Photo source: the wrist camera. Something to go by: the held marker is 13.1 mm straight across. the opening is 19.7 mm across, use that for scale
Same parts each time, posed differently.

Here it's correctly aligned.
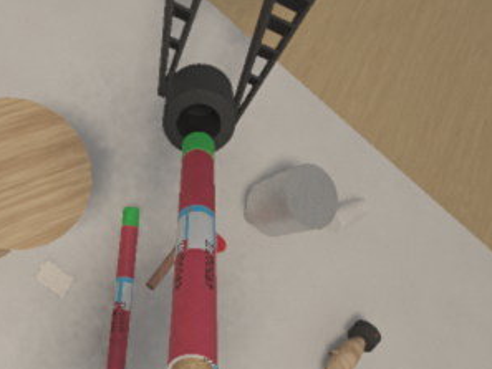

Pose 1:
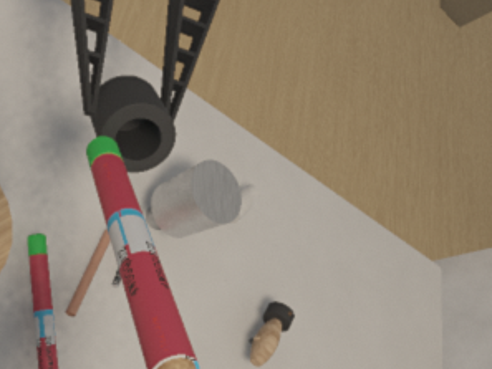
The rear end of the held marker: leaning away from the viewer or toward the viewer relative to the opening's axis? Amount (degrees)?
0°

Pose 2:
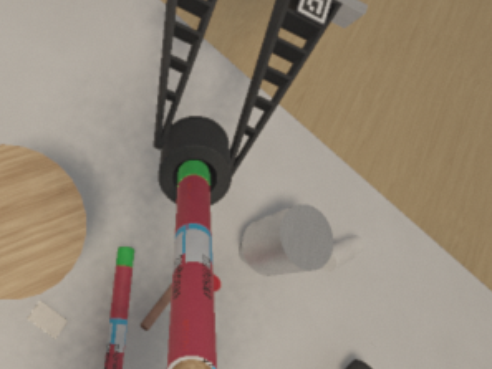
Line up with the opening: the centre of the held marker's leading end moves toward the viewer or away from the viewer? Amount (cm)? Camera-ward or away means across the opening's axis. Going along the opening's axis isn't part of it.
away, 0.56 cm
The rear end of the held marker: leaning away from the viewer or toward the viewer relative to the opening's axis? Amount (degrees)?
toward, 4°
